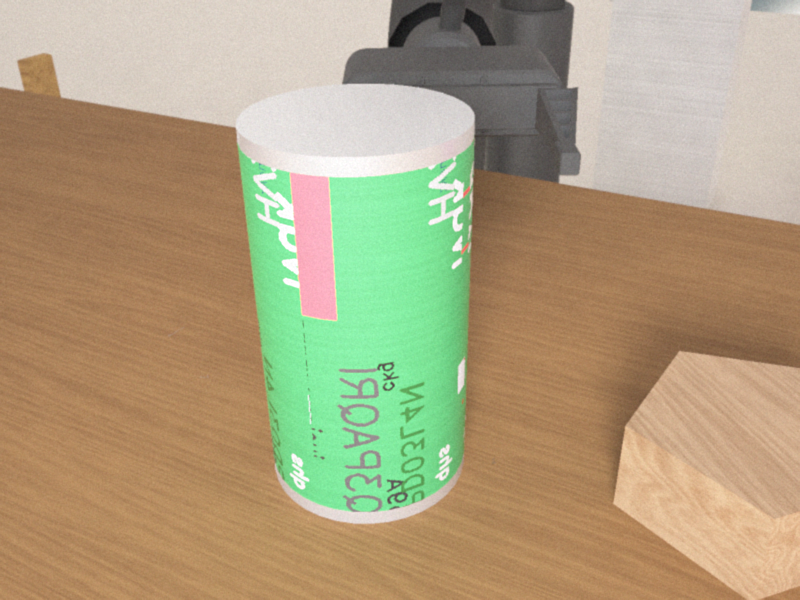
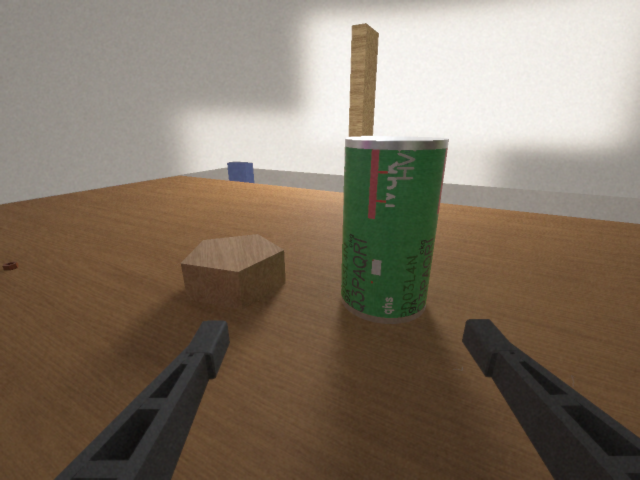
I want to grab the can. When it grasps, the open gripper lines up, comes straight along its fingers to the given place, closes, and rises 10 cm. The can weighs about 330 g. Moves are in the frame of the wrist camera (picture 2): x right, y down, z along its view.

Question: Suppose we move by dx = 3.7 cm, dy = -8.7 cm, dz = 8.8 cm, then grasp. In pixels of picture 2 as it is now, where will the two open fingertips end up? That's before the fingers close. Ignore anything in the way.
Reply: (326, 156) and (455, 156)

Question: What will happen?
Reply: It's held firmly, and lifts cleanly.

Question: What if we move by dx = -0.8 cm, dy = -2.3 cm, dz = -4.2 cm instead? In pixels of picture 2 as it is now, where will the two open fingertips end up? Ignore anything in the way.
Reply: (136, 287) and (520, 285)
